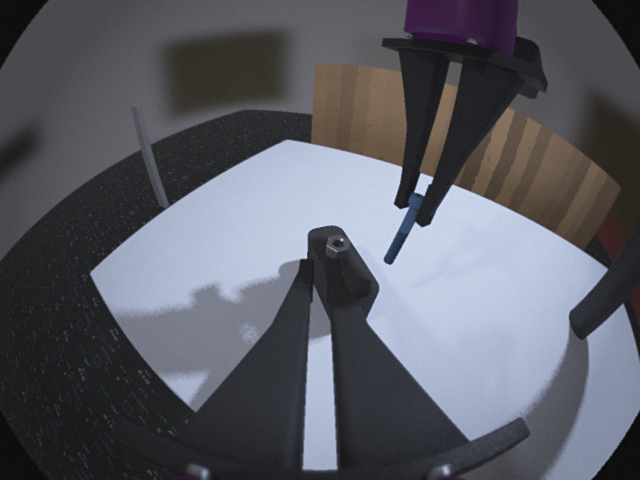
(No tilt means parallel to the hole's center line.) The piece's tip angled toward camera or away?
toward
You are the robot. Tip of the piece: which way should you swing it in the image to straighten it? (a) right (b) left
a
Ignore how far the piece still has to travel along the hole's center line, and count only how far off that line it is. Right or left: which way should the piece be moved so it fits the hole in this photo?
left
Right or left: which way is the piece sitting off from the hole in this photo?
right
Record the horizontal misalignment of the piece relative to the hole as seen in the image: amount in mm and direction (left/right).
41 mm right
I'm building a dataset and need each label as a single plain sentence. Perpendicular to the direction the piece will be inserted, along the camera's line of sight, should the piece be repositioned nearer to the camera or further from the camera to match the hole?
It should be repositioned further from the camera.
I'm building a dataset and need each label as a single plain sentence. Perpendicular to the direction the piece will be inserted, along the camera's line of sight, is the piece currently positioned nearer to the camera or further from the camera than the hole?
It is positioned nearer to the camera.
